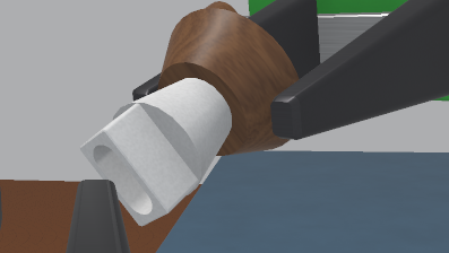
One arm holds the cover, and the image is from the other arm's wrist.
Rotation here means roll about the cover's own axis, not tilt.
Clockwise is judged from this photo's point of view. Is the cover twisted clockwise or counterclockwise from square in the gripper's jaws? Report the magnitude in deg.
Counterclockwise, 30°
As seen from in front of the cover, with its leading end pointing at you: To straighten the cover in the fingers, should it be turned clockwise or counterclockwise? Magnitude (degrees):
Clockwise, 30°
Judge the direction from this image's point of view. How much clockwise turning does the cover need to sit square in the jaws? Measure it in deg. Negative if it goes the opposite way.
+30
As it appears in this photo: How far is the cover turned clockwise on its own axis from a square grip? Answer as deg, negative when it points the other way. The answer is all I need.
-30
